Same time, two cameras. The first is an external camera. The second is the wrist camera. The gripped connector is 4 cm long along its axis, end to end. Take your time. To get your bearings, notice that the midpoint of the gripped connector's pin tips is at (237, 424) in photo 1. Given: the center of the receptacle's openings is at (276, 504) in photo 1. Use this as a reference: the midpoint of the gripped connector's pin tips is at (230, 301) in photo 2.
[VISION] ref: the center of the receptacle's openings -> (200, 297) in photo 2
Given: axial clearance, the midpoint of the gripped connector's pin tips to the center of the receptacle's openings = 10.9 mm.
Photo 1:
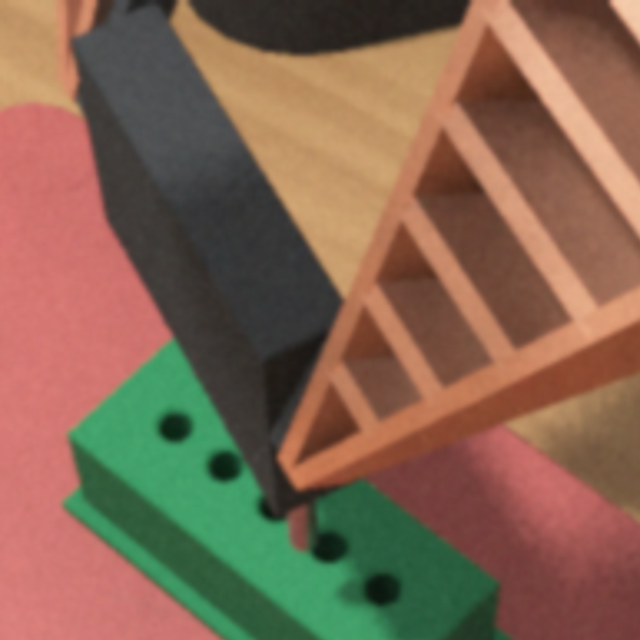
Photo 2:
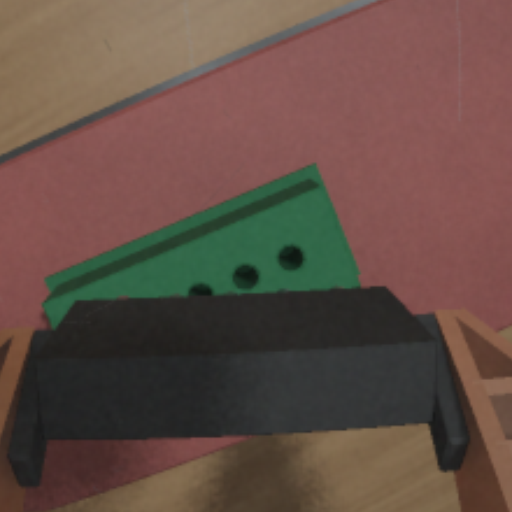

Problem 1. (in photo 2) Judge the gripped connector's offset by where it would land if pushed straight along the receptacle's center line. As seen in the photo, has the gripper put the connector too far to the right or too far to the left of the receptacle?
It has put it too far to the right.

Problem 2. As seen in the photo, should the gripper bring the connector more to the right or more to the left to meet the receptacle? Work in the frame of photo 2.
It should bring it more to the left.

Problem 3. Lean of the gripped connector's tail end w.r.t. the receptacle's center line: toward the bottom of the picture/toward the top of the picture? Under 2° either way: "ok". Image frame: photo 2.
ok

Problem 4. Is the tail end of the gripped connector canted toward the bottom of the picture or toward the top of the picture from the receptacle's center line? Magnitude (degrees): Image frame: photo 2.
0°

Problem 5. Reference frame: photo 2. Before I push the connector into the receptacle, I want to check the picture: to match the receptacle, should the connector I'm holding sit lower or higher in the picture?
lower

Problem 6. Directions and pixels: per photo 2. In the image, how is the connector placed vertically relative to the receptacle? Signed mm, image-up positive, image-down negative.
+2.0 mm

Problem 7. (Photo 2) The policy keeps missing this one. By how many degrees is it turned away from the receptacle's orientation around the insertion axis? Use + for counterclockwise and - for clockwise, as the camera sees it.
-21°

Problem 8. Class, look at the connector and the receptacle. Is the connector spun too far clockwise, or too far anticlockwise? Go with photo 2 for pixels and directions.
clockwise
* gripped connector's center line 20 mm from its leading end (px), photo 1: (223, 311)
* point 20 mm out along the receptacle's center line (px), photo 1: (267, 402)
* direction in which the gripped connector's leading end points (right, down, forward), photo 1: [0.10, 0.38, 0.92]
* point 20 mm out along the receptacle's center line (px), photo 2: (197, 330)
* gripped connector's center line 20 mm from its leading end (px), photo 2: (233, 339)
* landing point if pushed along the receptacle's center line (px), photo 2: (228, 285)
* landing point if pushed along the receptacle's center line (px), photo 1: (244, 478)

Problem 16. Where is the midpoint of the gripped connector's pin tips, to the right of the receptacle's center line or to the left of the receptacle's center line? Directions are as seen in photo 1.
left
